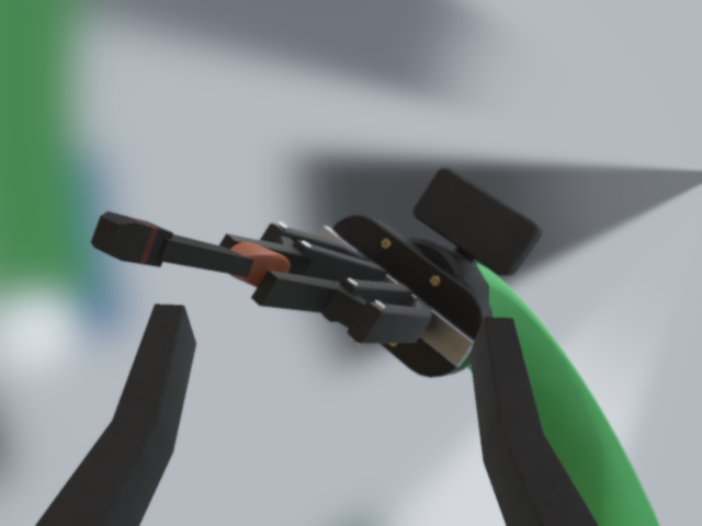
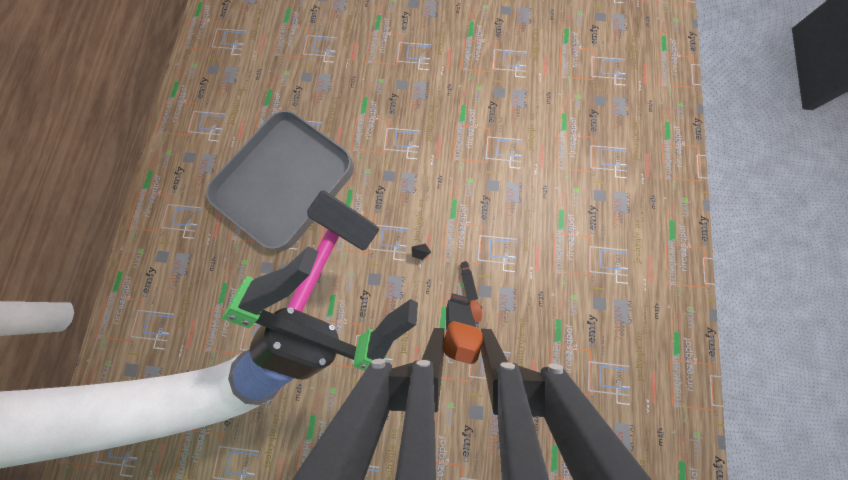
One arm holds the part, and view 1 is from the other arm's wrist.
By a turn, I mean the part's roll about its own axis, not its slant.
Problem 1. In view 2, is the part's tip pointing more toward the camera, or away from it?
away
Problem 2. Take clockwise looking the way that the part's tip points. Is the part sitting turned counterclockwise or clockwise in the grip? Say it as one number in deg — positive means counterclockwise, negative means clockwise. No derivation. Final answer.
-15
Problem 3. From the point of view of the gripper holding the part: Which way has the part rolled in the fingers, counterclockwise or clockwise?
clockwise
